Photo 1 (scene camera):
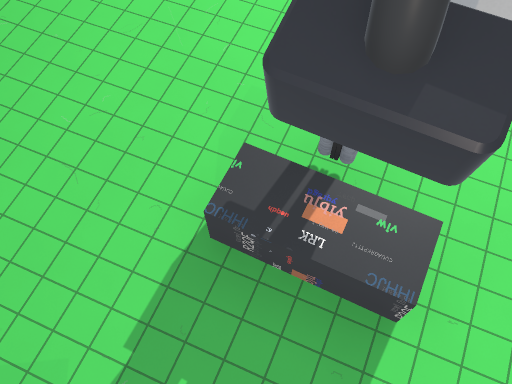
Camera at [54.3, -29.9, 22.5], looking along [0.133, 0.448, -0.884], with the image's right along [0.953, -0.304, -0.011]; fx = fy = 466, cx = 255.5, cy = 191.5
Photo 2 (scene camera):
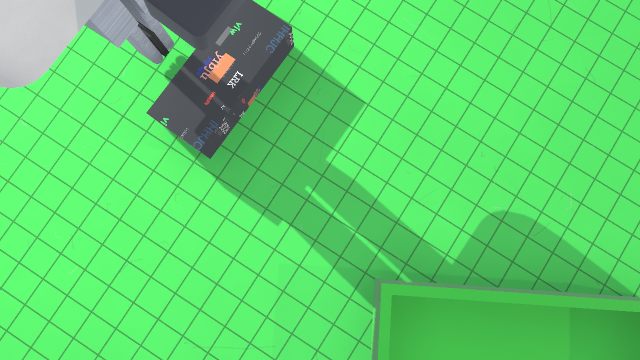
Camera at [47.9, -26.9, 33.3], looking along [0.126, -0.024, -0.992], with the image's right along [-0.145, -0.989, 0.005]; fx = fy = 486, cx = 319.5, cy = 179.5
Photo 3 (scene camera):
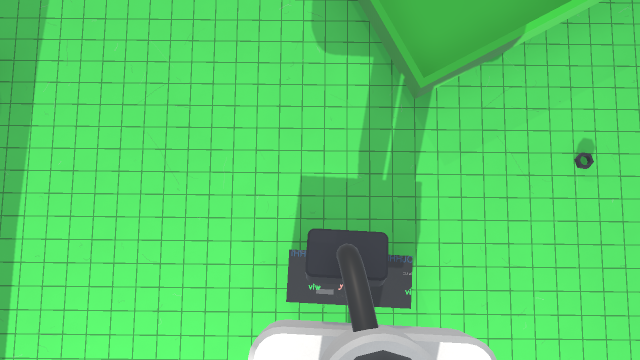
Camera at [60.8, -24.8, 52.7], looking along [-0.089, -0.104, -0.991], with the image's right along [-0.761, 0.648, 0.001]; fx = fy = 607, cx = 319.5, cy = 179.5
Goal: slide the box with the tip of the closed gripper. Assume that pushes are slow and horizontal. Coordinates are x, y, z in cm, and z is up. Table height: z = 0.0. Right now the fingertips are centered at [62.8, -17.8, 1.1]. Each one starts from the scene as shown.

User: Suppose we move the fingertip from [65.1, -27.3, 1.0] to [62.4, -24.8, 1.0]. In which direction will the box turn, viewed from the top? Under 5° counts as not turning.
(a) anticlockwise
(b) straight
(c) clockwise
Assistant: b

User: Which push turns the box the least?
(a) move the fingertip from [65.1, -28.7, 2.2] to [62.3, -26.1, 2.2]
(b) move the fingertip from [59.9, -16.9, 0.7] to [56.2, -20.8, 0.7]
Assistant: (a)

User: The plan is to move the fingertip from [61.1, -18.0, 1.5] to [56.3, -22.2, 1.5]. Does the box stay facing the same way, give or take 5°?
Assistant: No

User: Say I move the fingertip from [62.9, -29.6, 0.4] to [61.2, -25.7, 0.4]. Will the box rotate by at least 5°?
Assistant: No

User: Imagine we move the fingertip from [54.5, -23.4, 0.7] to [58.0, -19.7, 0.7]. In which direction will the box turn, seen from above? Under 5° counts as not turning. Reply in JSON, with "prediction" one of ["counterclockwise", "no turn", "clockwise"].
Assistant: {"prediction": "clockwise"}

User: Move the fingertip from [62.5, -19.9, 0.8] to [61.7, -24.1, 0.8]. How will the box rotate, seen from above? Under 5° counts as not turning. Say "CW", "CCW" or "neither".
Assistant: CW
